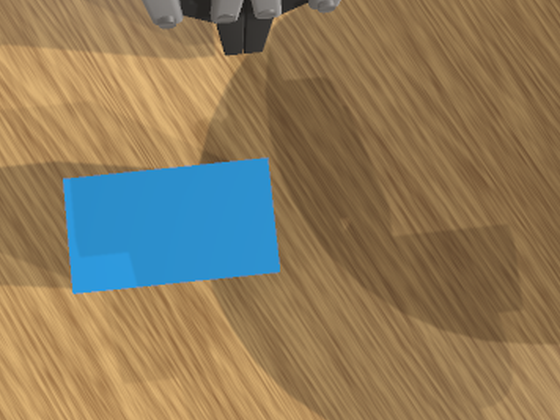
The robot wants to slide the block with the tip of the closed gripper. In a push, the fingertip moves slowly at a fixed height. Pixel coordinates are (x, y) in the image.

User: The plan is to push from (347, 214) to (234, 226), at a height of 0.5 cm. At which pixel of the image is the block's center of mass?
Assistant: (176, 229)

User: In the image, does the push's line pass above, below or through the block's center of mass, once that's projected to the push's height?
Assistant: Through it

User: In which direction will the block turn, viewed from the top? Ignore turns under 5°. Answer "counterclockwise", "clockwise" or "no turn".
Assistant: no turn
